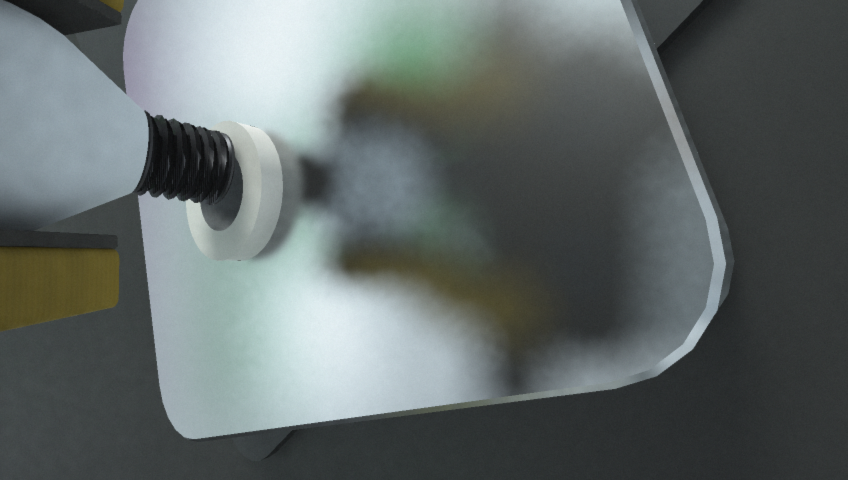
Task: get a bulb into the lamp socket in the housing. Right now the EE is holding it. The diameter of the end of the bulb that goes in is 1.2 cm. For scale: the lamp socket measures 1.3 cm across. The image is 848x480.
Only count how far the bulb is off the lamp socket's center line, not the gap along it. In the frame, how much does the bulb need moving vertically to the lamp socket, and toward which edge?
3.4 mm, toward the bottom edge
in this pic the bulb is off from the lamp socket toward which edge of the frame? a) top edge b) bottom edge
a
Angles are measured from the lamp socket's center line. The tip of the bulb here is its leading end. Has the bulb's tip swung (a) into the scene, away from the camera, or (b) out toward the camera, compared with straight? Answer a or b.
b
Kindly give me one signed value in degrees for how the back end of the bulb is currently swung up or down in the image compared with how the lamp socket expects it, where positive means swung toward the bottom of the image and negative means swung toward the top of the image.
-3°
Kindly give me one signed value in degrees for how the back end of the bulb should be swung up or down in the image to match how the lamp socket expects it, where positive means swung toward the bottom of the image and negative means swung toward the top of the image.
+3°
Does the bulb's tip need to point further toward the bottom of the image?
No
